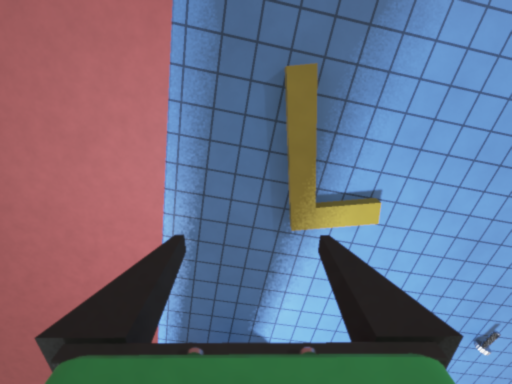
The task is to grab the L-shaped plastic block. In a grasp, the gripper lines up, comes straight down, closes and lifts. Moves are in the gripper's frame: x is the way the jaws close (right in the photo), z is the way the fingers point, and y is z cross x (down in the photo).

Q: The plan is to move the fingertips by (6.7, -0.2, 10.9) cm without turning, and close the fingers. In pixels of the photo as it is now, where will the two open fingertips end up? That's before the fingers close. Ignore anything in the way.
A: (277, 179) and (355, 180)

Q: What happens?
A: It's held firmly, and lifts cleanly.
